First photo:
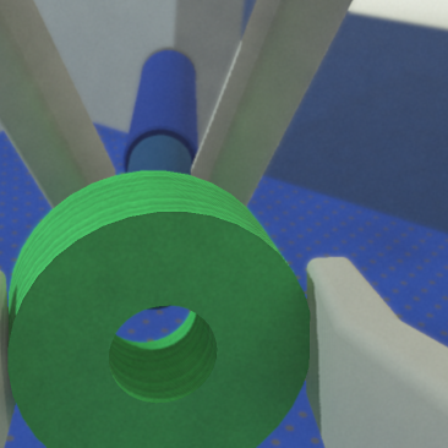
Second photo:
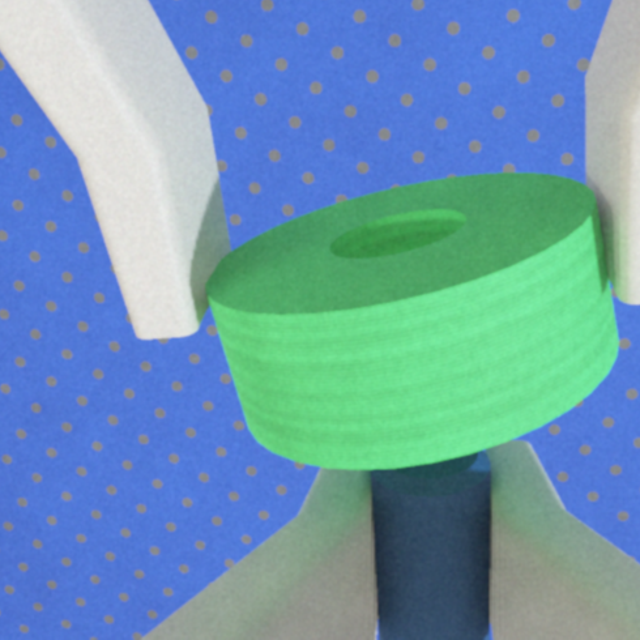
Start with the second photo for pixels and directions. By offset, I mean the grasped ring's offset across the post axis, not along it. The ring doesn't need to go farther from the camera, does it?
Yes, it does.
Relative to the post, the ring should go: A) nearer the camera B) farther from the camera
B
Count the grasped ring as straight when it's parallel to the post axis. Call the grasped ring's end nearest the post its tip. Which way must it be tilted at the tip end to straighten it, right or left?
left
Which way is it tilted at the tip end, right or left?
right
